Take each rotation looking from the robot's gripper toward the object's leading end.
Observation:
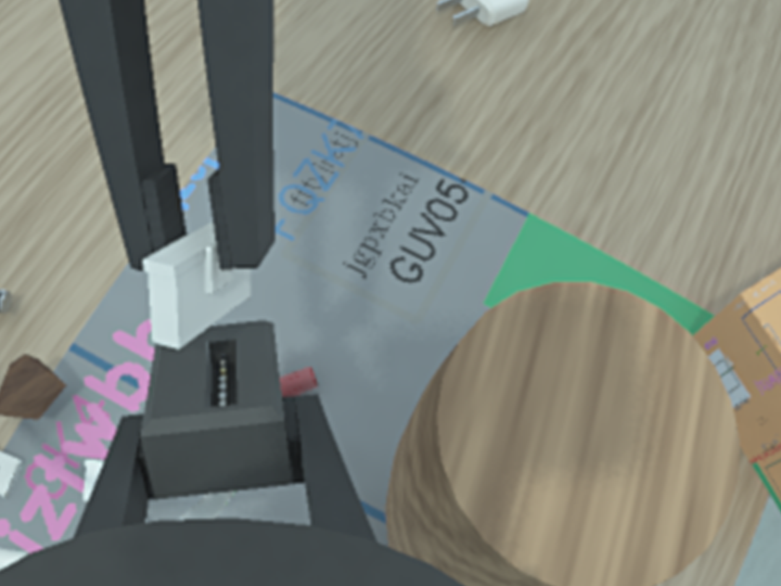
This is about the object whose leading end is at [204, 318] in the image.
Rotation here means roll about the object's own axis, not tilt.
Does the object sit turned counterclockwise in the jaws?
no
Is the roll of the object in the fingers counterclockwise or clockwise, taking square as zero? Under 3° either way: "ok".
clockwise
